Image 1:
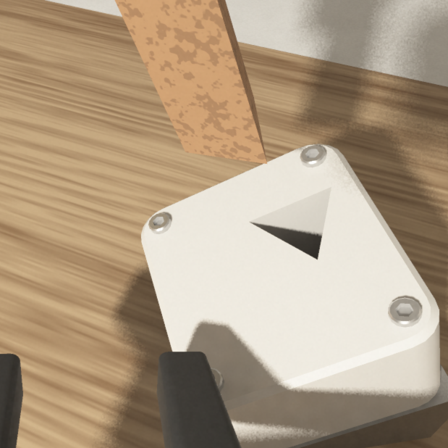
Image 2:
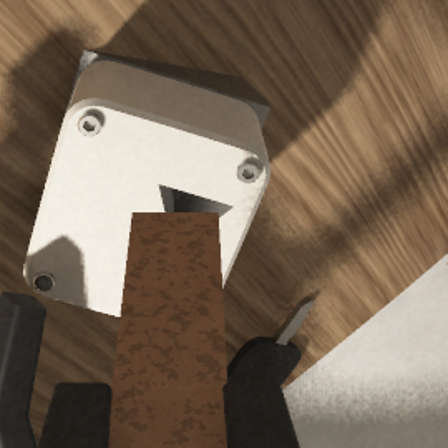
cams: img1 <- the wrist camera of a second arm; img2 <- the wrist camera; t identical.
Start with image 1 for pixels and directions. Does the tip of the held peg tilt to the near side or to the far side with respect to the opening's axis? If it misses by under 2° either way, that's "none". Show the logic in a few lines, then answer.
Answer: Tip at (234, 137)
20 mm back along its center line: (205, 55)
If it were straight, that would be at (202, 50)
The difference has a component of 5.3 px to the near side
At about 3.93 px/mm, that's 5.3 / 3.93 = 1.3 mm
Its rear end leans asin(1.3 / 20) = 4° that way, so its tip points to the far side
Answer: far side
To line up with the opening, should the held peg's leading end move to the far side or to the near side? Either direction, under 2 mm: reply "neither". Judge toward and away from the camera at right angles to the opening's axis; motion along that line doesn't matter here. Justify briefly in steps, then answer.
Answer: Image 1: tip at (234, 137), opening at (298, 222)
Image 2: tip at (175, 232), opening at (189, 214)
Let g be the gap along the axis, d the offset away from image 1's camera, and s the offset to the right in image 1
s ≈ -5.9 mm
In image 1 it looks 18.0 mm out along the axis: 0.61 g + 0.8 d + 0.03 s = 18.0
In image 2 it looks 3.3 mm out along the axis: 0.47 g - 0.79 d + 0.39 s = 3.3
Solving: g = 22.0 mm, d = 6.0 mm
Answer: near side
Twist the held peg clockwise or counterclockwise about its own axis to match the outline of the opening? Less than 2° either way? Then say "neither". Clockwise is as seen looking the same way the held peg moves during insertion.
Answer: clockwise
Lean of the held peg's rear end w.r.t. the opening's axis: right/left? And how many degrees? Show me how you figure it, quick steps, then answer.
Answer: Tip at (234, 137)
20 mm back along its center line: (205, 55)
If it were straight, that would be at (202, 50)
The difference has a component of 1.5 px right
At about 6.72 px/mm, that's 1.5 / 6.72 = 0.2 mm
Its rear end leans asin(0.2 / 20) = 1° that way, so its tip points left
Answer: right, 1°
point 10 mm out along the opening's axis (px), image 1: (288, 191)
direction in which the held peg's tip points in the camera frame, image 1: [0.43, 0.46, 0.78]
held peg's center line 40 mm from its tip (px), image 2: (171, 382)
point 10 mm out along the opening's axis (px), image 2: (189, 237)
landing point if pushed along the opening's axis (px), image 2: (175, 182)
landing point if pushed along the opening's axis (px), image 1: (261, 209)
